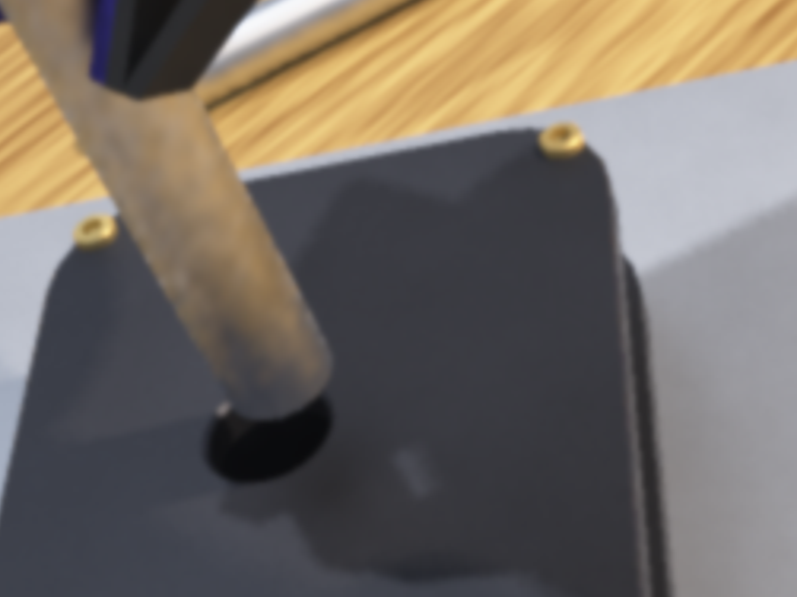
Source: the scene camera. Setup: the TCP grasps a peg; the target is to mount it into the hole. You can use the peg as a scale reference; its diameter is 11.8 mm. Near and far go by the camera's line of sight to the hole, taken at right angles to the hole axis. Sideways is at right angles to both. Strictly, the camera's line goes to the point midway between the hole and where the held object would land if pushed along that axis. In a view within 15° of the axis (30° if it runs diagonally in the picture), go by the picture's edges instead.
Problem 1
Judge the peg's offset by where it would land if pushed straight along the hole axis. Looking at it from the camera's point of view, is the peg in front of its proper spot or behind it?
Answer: front
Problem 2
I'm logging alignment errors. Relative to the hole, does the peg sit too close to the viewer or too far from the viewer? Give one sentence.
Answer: It sits too close to the viewer.
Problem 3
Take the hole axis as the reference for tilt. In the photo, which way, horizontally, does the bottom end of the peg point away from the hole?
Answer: Right
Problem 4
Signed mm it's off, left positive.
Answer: -3.6 mm
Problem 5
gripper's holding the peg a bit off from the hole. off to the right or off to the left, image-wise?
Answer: to the right
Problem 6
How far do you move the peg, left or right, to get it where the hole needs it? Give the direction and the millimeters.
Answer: 3.6 mm left
